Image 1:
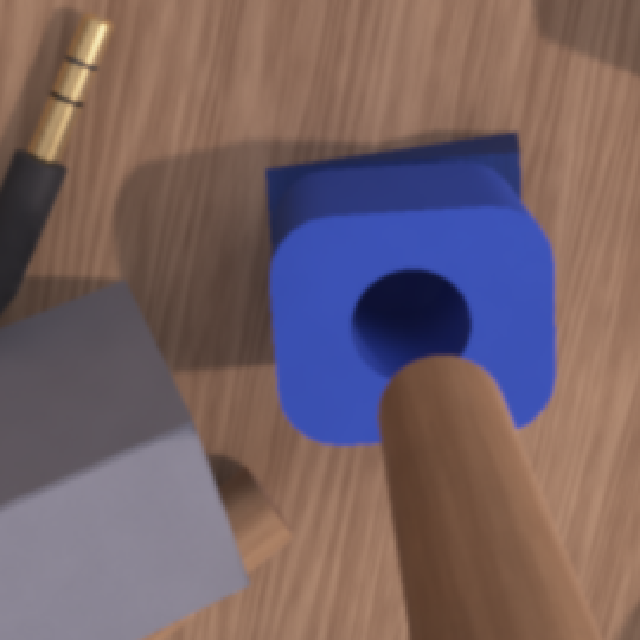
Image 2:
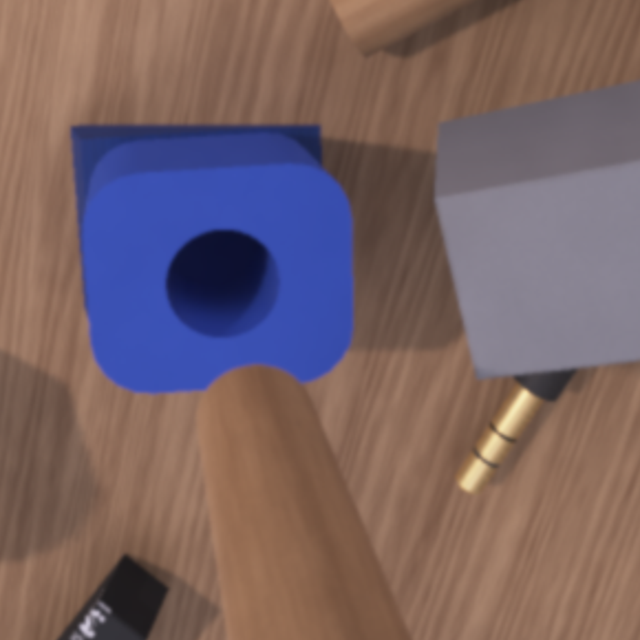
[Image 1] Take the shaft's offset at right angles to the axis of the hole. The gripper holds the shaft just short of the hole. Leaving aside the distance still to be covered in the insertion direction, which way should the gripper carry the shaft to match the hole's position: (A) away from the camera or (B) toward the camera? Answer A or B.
A
